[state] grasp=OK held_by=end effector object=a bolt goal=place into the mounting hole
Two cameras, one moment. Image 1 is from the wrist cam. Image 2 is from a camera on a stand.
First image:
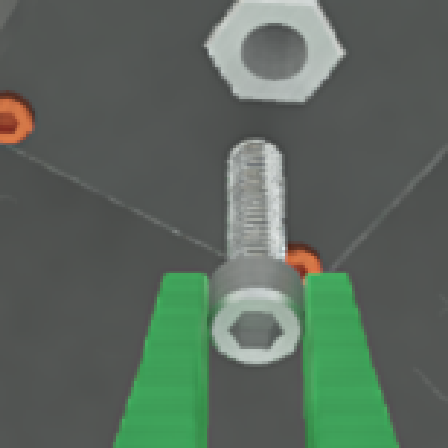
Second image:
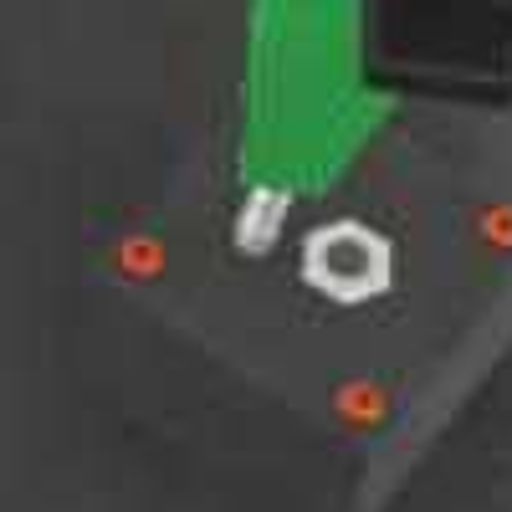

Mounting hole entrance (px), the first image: (274, 52)
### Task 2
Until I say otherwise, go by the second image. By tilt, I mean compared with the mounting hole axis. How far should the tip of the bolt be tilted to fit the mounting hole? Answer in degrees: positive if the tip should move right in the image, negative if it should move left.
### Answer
+4°
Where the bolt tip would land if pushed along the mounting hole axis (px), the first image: (255, 158)
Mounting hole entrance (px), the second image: (347, 259)
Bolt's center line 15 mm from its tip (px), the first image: (255, 241)
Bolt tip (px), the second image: (253, 237)
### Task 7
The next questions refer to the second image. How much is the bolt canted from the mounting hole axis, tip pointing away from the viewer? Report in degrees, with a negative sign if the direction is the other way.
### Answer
1
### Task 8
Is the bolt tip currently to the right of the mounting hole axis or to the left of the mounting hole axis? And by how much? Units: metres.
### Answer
0.0142 m left
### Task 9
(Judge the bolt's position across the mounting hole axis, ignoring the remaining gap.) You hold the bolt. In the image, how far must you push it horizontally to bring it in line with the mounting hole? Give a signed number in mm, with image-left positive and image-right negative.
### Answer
-14.2 mm
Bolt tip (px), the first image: (255, 160)
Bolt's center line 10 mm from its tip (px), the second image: (267, 202)
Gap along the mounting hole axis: 0.0004 m
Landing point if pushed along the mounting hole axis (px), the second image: (253, 239)
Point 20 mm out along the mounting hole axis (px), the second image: (367, 183)
